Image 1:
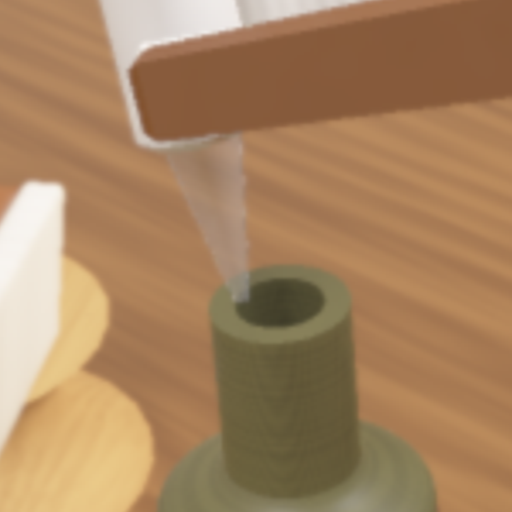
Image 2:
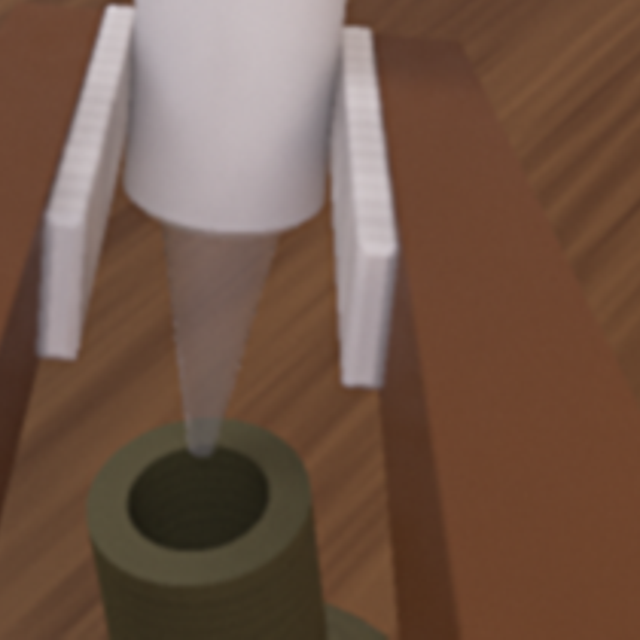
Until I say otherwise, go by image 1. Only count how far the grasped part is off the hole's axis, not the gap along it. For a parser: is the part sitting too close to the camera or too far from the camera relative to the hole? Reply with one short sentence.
It is too far from the camera.
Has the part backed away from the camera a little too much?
Yes
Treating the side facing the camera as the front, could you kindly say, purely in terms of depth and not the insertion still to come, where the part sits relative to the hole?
Behind it
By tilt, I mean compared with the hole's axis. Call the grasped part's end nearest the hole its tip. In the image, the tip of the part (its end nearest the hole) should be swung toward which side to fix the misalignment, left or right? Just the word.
left
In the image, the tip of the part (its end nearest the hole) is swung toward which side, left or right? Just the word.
right
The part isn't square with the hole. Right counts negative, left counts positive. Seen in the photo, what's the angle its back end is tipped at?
8°
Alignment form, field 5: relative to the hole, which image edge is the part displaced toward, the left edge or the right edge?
Left edge
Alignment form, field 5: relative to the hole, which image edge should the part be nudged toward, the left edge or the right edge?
Right edge
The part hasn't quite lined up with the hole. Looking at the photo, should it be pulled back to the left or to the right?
It should be pulled back to the right.
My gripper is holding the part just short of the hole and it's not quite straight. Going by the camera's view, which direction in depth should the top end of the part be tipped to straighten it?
Toward the camera
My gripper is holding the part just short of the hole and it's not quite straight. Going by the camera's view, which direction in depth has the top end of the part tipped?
Away from the camera
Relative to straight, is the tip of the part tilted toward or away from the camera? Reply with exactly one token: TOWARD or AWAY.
TOWARD
